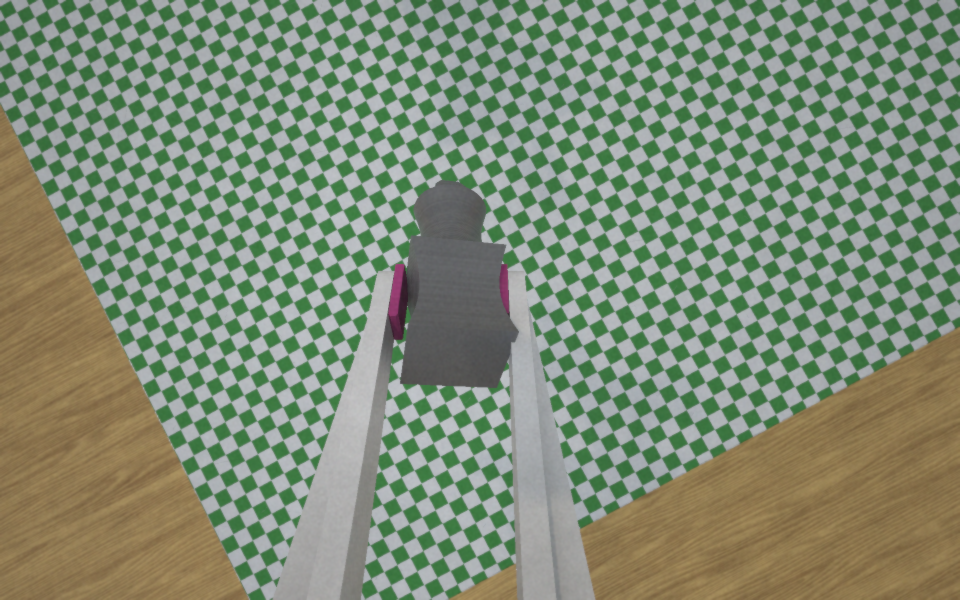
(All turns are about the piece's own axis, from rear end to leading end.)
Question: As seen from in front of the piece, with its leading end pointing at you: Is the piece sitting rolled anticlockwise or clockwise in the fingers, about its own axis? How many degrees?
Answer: anticlockwise, 11.0°

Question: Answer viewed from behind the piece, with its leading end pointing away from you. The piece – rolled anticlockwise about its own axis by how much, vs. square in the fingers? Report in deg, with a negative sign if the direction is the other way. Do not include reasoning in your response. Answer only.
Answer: -11.0
